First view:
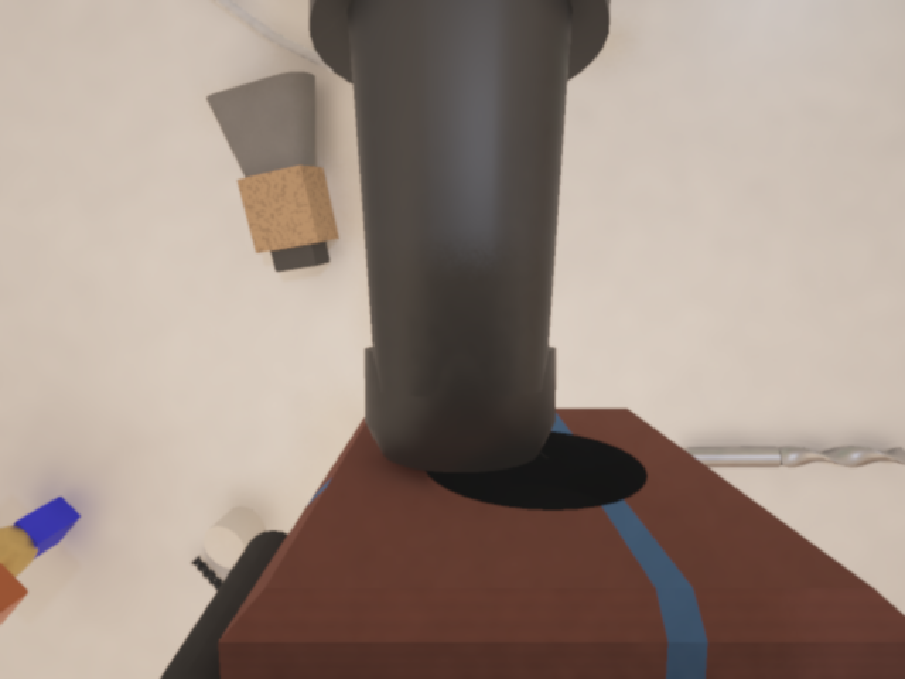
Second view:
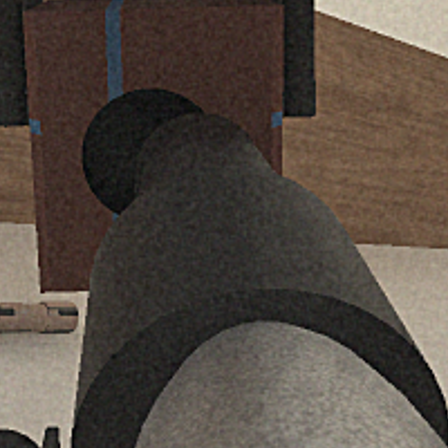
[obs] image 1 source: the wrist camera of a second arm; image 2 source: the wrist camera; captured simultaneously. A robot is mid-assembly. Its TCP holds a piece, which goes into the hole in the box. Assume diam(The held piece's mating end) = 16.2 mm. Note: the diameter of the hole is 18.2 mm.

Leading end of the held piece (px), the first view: (460, 448)
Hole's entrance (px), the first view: (531, 461)
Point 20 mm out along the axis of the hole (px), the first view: (536, 218)
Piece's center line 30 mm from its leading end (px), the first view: (459, 94)
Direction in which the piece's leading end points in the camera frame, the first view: [0.00, 1.00, 0.05]
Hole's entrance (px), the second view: (151, 156)
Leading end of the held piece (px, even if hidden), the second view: (197, 166)
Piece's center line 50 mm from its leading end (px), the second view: (249, 406)
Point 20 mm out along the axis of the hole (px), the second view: (153, 204)
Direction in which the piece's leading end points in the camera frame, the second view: [-0.02, -0.27, 0.96]
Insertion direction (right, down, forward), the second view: [-0.02, -0.20, 0.98]
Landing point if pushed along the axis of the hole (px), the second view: (196, 165)
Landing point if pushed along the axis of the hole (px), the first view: (460, 455)
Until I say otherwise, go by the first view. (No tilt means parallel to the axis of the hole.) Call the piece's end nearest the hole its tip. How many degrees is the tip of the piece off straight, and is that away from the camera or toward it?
4°, toward the camera
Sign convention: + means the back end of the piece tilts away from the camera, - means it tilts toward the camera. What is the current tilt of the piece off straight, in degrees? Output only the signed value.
+4
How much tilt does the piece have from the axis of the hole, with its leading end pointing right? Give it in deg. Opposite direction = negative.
1
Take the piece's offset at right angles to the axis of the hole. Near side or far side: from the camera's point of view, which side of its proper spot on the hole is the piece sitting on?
Far side
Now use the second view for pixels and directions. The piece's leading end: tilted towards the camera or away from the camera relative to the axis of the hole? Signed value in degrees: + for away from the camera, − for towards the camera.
-4
